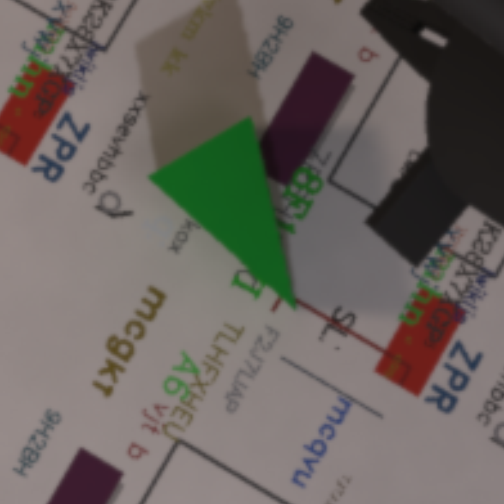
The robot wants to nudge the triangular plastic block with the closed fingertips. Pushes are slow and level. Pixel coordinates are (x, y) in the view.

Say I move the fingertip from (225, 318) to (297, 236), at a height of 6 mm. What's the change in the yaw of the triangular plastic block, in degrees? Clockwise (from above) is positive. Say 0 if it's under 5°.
-39
